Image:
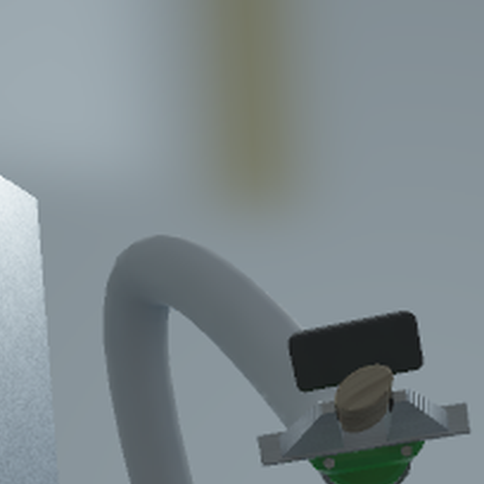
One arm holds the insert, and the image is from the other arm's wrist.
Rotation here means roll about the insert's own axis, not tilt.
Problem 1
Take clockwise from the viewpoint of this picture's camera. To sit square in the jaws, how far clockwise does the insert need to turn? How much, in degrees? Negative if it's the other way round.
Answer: +23
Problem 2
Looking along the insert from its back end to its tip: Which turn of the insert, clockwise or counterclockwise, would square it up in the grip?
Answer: counterclockwise
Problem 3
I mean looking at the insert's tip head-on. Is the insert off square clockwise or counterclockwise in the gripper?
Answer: counterclockwise
